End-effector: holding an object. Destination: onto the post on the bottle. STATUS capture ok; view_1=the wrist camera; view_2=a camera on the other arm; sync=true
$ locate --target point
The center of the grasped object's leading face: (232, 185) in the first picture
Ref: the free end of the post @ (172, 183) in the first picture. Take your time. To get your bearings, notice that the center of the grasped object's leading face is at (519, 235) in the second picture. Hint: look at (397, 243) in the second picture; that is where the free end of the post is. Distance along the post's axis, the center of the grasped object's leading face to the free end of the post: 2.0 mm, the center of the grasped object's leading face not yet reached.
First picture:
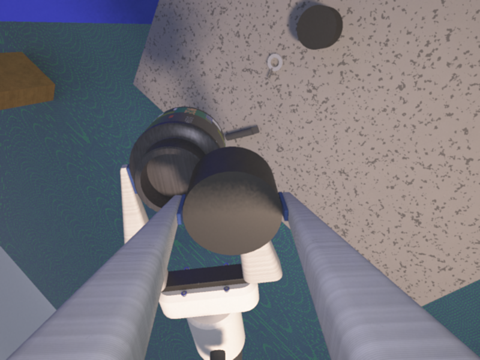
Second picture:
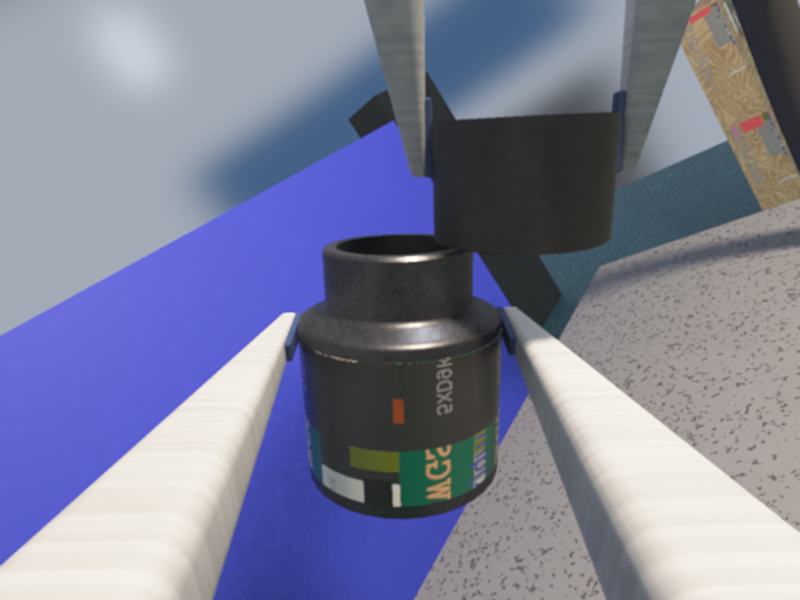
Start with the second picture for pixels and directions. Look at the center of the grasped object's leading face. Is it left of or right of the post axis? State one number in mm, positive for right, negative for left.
33.6
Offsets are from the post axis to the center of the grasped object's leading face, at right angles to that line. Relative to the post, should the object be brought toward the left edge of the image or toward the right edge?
It should be brought toward the left edge.
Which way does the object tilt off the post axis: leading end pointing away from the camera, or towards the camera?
Away
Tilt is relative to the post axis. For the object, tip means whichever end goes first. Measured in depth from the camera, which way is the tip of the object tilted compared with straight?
Away from the camera
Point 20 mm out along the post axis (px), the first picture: (165, 200)
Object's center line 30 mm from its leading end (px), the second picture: (522, 119)
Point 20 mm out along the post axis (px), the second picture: (395, 170)
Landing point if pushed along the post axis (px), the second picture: (519, 243)
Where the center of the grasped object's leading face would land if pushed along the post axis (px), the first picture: (232, 184)
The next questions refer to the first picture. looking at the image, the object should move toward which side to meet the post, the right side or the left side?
the left side
